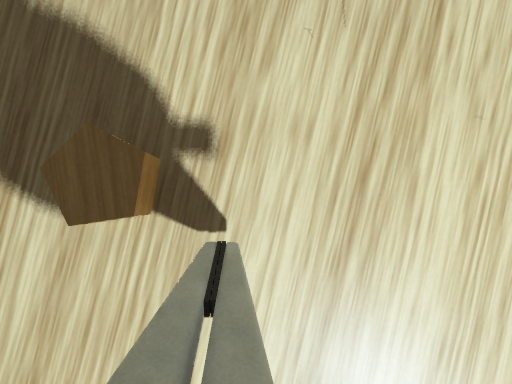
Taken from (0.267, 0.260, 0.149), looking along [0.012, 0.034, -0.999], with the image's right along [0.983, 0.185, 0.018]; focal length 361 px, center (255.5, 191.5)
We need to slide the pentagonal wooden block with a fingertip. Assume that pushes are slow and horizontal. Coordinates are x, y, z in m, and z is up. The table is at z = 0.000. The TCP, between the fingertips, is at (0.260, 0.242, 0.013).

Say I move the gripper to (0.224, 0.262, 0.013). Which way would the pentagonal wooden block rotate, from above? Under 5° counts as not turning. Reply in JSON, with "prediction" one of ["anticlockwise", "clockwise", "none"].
{"prediction": "anticlockwise"}

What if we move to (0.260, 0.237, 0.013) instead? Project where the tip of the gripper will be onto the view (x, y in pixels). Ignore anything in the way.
(220, 260)

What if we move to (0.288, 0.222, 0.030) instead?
(290, 328)

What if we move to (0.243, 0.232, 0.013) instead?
(174, 265)

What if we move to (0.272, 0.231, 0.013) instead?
(248, 280)
